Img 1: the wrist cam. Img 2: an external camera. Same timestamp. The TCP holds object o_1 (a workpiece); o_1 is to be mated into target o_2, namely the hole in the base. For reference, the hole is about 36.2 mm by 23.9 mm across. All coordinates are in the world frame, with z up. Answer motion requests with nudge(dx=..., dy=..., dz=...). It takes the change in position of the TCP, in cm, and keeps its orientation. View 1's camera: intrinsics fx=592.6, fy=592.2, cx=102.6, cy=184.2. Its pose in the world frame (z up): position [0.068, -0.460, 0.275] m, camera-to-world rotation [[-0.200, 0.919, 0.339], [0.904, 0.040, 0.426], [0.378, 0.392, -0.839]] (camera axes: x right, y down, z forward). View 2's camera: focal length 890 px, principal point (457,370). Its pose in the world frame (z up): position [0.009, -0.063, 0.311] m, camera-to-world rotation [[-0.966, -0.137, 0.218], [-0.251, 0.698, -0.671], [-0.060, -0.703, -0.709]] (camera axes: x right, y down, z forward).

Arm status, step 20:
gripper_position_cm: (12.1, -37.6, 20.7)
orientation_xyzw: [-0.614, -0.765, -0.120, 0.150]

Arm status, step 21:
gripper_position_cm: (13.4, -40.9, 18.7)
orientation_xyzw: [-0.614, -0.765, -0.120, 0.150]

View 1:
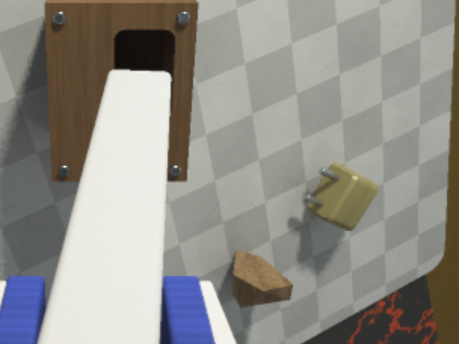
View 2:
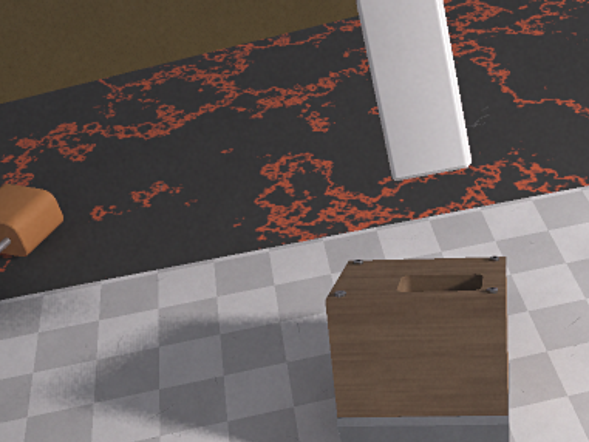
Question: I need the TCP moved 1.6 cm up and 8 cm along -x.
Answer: nudge(dx=-8.0, dy=0.0, dz=1.6)
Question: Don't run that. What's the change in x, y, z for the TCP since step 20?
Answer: (1.3, -3.3, -2.0)
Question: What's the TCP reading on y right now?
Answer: -40.9 cm
